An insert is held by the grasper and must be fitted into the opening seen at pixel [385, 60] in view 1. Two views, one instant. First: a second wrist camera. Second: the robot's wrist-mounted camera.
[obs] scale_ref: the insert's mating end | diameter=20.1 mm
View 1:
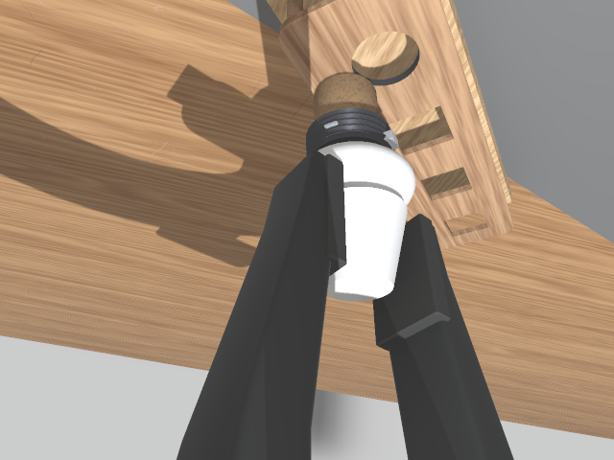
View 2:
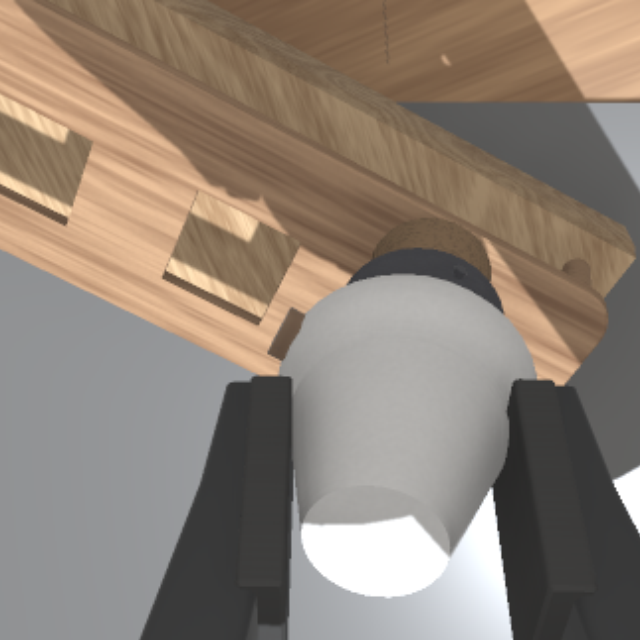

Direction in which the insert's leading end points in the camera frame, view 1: [-0.02, -0.87, 0.49]

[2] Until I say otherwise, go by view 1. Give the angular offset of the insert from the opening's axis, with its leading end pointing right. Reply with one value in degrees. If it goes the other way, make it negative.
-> 1
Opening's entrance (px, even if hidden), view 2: (417, 355)
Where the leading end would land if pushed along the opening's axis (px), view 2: (430, 269)
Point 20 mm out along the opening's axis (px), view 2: (404, 423)
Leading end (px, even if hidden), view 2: (430, 271)
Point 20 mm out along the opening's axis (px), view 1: (393, 109)

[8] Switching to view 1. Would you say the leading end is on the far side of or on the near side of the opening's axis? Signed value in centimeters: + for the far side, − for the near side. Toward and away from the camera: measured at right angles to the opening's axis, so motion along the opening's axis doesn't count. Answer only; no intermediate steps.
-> 1.06

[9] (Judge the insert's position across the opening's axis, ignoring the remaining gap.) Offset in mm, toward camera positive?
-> -10.6 mm

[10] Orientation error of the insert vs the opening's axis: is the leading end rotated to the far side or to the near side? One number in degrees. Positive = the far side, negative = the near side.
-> -1
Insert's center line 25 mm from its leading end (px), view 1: (349, 157)
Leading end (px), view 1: (344, 95)
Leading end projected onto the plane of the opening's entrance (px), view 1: (344, 93)
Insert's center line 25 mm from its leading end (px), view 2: (413, 351)
